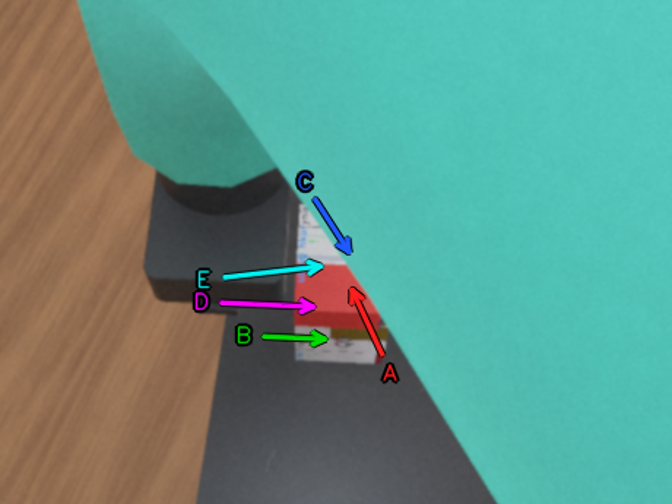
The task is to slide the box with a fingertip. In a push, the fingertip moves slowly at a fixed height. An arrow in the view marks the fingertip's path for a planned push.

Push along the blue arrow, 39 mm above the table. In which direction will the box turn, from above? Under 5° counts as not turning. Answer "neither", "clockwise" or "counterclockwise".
clockwise
